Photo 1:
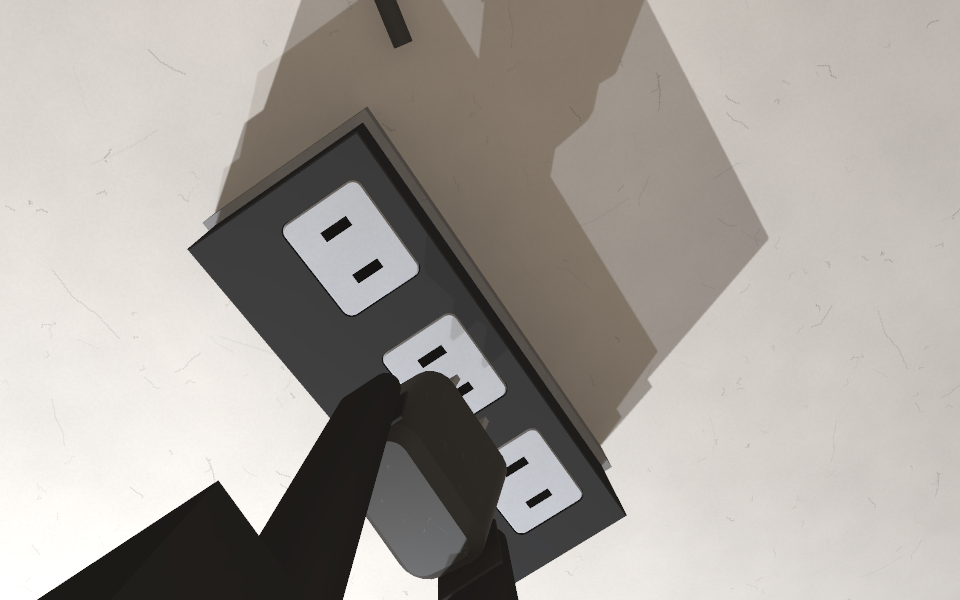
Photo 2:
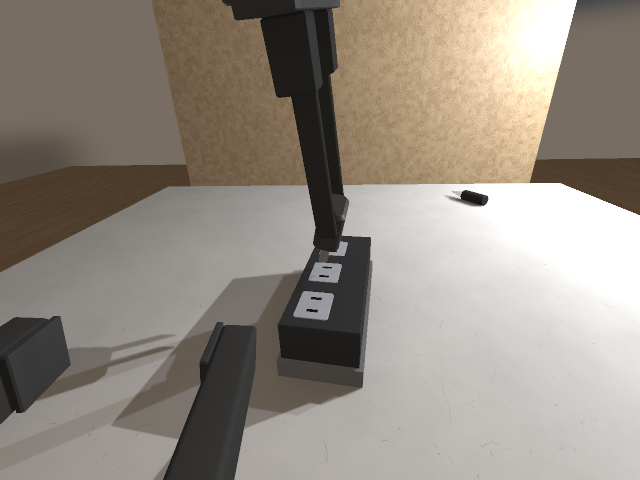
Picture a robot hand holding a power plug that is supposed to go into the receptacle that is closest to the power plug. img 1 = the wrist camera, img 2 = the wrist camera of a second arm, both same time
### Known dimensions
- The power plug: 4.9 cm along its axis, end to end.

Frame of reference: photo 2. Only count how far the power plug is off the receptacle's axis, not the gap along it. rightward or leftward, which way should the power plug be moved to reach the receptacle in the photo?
rightward
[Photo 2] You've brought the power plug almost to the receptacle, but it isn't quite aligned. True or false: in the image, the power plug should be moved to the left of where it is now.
False
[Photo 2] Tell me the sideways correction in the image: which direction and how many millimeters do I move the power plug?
Right, 0.7 mm
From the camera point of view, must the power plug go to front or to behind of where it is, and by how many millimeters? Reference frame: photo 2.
To front, 4.4 mm
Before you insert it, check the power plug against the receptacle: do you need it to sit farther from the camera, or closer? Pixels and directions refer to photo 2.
Closer
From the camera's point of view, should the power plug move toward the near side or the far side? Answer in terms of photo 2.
Toward the near side.
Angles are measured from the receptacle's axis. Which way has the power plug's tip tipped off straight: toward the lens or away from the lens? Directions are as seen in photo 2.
Away from the lens, by 15°.
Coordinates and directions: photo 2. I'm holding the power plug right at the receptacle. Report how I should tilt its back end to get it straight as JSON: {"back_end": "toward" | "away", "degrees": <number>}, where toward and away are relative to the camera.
{"back_end": "away", "degrees": 15}
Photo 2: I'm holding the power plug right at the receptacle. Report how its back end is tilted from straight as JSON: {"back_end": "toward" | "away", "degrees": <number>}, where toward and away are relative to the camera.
{"back_end": "toward", "degrees": 15}
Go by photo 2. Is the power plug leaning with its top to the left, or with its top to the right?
Top to the right
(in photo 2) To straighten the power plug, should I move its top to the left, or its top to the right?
Top to the left
